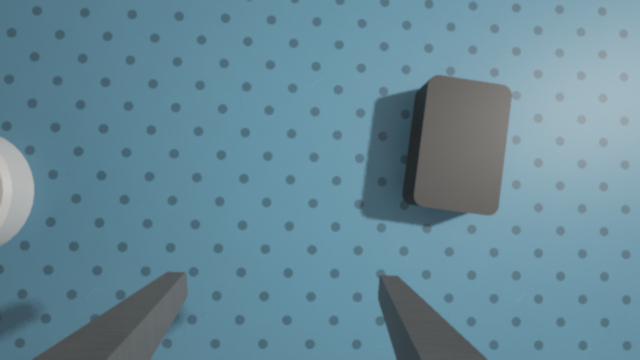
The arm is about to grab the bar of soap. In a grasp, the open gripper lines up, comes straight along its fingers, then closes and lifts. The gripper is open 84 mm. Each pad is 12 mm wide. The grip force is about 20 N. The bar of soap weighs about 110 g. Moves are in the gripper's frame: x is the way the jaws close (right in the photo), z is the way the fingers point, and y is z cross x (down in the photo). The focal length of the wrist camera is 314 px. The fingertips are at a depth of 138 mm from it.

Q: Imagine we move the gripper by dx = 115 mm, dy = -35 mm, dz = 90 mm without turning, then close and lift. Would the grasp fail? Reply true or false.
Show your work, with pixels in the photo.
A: Open fingertips: (399, 170) and (516, 173)
Their height above the table: 17 mm
Way in: clear.
The fingers overlap it by 12 mm from their tips.
Width at the pads: 58 mm
Once gripped, the pads press on it head-on.
Weight: about 110 g
Center of mass: (454, 147)
The pads can hold that.
Answer: false

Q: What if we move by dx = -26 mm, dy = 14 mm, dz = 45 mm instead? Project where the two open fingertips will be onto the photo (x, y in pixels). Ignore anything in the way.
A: (173, 262) and (318, 264)

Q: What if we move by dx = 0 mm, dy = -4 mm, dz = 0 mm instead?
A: (186, 275) and (379, 278)

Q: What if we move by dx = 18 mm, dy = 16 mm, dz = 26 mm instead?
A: (241, 284) and (398, 287)

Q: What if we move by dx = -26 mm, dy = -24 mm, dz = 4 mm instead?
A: (126, 227) and (322, 232)

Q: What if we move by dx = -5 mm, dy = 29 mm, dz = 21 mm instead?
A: (196, 311) and (356, 313)

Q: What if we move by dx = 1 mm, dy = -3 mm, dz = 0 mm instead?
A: (188, 277) and (380, 280)
